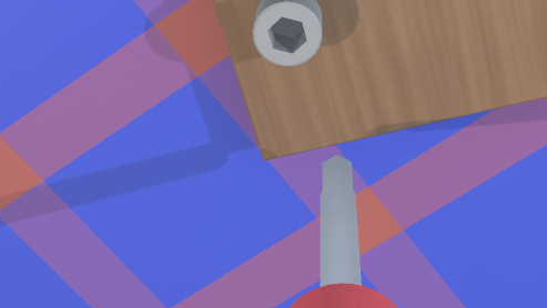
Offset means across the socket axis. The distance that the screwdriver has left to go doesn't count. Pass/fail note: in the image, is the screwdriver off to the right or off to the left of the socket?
Off to the right

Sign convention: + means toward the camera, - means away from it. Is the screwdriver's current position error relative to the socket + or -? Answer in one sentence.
The error is -.

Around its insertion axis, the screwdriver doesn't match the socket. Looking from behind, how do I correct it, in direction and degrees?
Counter-clockwise by 12°

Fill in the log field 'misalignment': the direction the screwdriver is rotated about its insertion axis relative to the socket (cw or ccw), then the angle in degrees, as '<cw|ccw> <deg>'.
cw 12
